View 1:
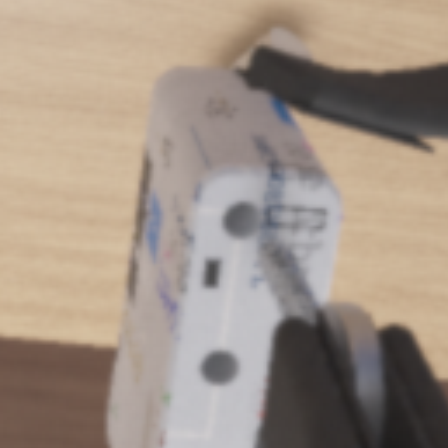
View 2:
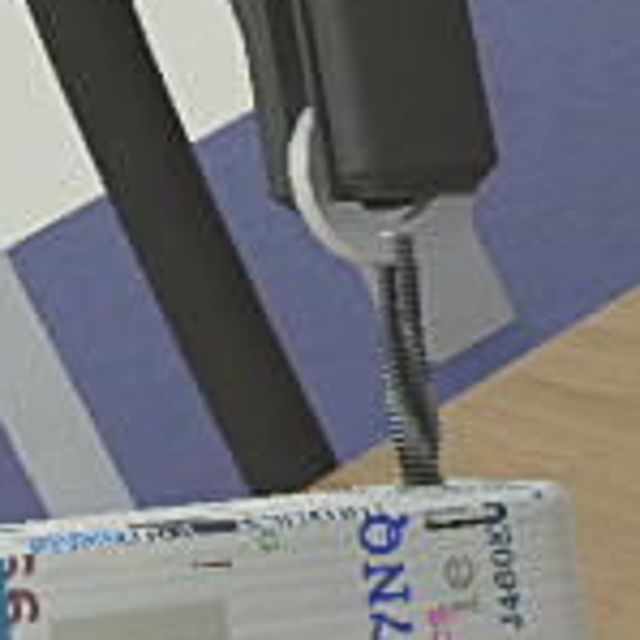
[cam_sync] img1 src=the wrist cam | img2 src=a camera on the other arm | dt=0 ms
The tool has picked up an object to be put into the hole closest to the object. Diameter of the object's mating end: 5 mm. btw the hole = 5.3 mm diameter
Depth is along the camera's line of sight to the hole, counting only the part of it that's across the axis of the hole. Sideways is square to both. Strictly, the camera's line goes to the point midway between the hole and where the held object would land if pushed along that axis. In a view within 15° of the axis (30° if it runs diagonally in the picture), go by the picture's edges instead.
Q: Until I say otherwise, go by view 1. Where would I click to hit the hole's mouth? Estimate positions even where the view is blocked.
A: (242, 220)

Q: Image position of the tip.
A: (274, 256)

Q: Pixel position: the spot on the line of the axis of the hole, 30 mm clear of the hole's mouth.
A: (301, 353)

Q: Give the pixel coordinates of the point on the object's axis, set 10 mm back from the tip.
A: (293, 296)

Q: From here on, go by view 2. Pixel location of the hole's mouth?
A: (429, 485)

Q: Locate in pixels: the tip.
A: (422, 489)

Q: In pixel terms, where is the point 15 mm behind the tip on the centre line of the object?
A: (402, 326)

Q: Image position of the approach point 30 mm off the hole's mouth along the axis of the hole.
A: (387, 175)

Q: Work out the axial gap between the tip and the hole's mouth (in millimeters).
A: 0.2

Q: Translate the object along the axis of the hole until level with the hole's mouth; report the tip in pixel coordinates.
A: (422, 491)

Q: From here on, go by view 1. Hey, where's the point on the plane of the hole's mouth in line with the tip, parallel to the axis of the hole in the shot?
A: (274, 256)

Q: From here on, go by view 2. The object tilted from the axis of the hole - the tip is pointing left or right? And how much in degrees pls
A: 1° left

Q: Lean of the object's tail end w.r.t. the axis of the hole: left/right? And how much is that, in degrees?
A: 1° right

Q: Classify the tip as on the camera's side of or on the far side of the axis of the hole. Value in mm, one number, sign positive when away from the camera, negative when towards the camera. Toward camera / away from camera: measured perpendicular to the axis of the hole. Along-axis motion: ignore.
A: -6.7

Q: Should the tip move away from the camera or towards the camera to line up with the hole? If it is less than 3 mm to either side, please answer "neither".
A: away

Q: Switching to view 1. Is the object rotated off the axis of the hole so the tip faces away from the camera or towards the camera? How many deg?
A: 1° away
